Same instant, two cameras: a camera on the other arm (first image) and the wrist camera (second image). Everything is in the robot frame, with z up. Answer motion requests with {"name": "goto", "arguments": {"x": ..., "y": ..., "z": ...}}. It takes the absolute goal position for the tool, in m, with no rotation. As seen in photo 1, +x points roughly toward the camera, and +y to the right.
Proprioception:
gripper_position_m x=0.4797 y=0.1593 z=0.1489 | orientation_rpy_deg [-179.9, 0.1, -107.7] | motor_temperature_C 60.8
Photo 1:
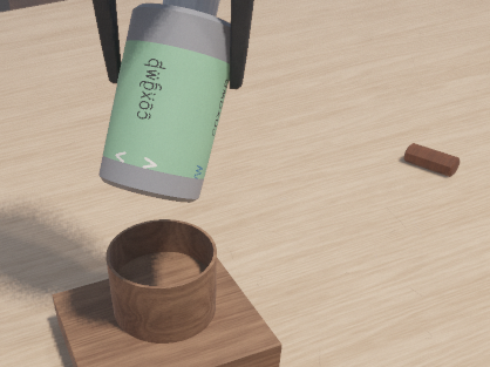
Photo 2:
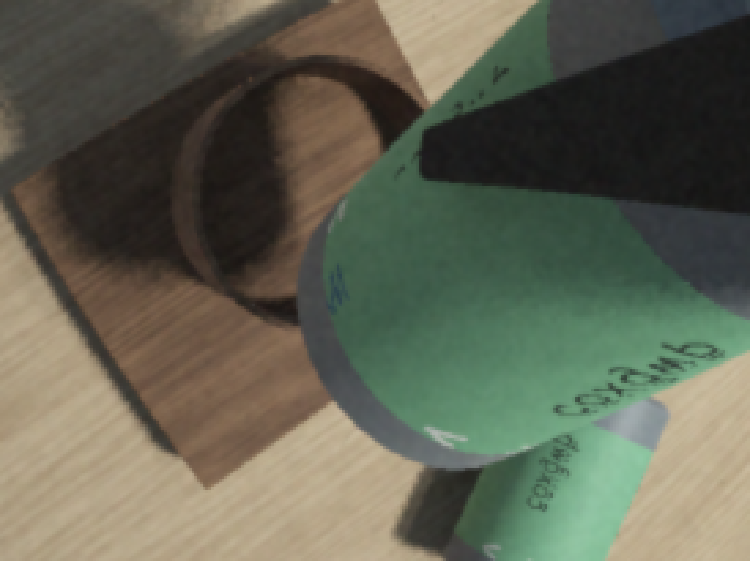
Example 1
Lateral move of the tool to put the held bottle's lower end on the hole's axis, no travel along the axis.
{"name": "goto", "arguments": {"x": 0.4615, "y": 0.1634, "z": 0.1489}}
